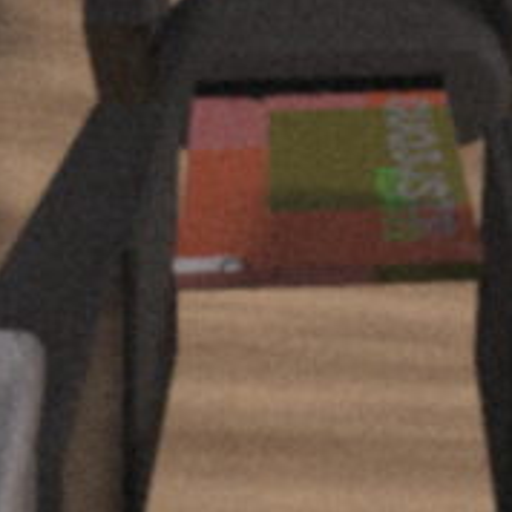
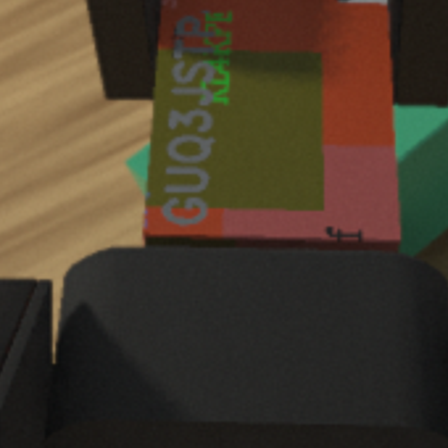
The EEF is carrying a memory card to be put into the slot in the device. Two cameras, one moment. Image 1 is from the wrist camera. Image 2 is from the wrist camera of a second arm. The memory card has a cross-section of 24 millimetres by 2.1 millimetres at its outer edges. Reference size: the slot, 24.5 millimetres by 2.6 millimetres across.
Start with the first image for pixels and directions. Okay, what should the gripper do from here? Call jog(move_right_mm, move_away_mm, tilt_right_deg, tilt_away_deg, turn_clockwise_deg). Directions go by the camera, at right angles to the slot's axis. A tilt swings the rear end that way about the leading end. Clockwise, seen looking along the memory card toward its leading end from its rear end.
jog(-0.1, 0.0, 0, 0, 0)
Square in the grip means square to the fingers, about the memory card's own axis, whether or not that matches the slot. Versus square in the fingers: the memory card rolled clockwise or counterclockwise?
Counterclockwise
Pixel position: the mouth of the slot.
[317, 91]
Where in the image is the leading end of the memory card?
[319, 104]
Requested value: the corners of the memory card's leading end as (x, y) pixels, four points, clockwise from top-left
[194, 98], [444, 90], [444, 111], [195, 119]
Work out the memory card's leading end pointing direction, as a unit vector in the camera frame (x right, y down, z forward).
[-0.02, -0.25, 0.97]
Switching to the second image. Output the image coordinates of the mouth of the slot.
[272, 273]
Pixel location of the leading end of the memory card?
[271, 244]
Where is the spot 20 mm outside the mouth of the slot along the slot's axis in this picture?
[274, 106]
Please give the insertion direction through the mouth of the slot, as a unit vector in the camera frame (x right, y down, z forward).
[-0.02, 0.75, -0.67]
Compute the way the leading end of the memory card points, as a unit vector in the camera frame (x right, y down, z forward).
[-0.03, 0.75, -0.67]
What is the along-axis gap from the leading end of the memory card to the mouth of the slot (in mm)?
3 mm
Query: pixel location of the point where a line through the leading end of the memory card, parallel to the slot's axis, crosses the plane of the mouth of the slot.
[270, 273]
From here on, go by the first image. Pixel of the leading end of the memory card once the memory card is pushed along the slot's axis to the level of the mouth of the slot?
[318, 91]
